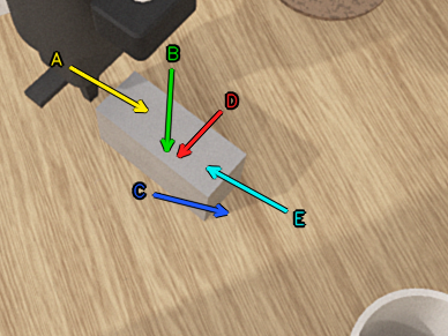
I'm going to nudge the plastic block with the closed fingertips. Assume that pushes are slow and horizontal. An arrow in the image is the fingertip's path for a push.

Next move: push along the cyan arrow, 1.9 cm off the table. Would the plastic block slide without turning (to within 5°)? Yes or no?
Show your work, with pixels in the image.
The push goes from (285, 210) to (208, 168).
In the image, it goes mostly left.
The center of mass is at (169, 145).
The push's line passes through the center of mass.
Pushing left, through the center of mass, slides it with almost no turn.
Answer: Yes
